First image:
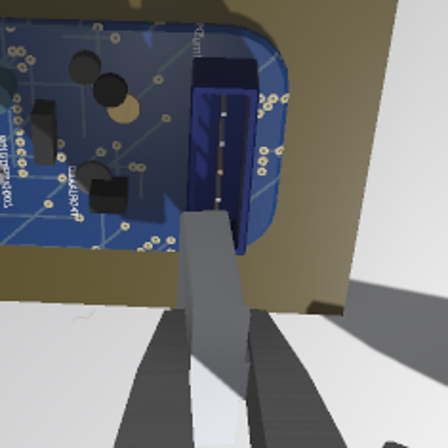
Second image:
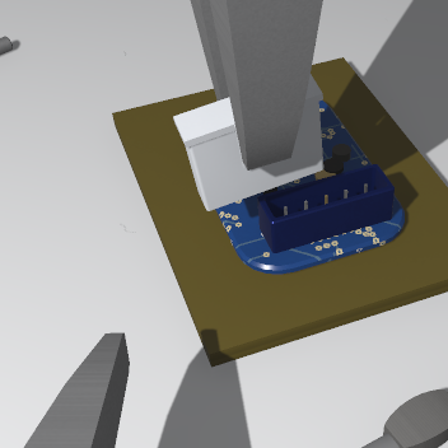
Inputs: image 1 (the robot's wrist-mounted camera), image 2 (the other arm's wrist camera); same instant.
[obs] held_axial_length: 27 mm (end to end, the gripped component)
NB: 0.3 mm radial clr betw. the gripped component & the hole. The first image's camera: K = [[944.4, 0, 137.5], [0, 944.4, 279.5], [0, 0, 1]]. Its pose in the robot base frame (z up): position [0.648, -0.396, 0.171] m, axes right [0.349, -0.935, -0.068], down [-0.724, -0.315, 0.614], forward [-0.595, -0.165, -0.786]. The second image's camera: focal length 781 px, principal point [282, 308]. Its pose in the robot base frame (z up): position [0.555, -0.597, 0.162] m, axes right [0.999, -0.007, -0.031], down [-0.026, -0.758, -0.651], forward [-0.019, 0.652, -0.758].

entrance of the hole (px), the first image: [219, 176]
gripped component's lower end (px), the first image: [199, 276]
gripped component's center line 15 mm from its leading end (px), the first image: [208, 334]
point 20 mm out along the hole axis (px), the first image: [219, 239]
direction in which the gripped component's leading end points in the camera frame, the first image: [-0.05, -0.70, 0.71]
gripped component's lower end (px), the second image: [261, 180]
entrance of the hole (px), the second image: [326, 191]
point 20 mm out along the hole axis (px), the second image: [327, 131]
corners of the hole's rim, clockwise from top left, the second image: [263, 197], [374, 166], [388, 186], [274, 218]
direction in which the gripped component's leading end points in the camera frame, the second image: [0.09, 0.52, 0.85]
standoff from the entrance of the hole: 7.7 mm
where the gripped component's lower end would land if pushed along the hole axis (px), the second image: [262, 202]
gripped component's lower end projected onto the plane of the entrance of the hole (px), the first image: [200, 252]
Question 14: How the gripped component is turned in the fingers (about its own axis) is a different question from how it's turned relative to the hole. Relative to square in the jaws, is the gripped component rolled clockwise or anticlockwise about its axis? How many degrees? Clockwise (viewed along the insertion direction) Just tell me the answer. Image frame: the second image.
0°
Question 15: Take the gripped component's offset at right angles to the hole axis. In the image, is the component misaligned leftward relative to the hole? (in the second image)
Yes
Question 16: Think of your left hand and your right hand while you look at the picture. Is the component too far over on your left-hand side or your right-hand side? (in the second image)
It's too far over on the left-hand side.
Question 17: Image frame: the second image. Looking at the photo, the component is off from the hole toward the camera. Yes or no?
Yes
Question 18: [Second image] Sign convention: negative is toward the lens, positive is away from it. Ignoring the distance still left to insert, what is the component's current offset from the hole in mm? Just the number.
-3.4
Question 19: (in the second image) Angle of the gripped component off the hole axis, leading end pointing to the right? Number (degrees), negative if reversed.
4
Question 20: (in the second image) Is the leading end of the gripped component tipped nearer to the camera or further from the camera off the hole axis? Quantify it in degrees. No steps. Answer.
further, 9°
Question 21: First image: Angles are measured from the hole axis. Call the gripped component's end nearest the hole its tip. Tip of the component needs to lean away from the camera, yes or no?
Yes
